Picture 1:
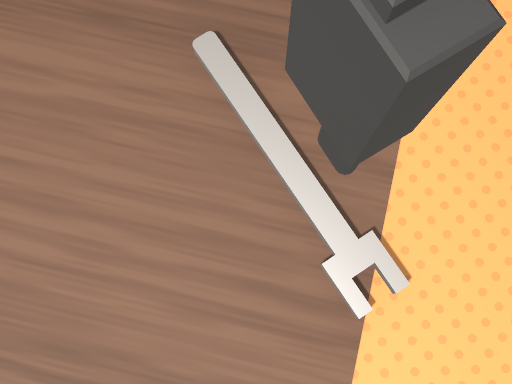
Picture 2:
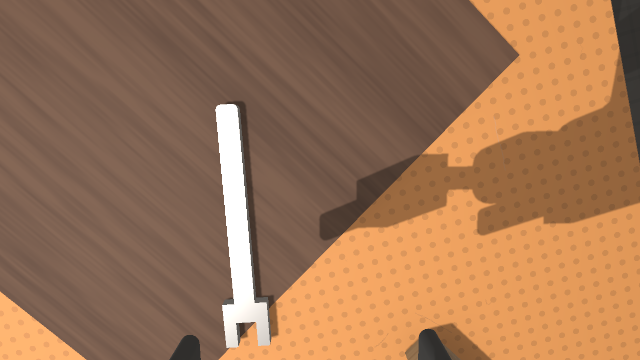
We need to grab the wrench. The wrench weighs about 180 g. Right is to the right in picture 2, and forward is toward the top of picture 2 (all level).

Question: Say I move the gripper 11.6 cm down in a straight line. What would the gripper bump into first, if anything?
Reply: The wrench
